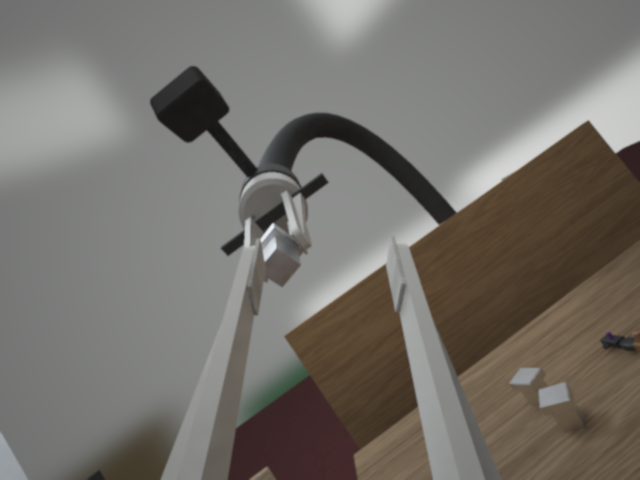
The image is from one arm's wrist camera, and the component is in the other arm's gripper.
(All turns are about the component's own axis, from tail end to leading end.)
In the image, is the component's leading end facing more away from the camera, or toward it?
Toward
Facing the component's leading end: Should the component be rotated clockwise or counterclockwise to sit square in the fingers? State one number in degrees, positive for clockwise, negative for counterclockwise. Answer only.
16
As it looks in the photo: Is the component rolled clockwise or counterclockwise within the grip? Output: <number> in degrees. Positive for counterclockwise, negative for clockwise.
16
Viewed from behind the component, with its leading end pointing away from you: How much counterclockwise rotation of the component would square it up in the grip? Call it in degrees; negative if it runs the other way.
16
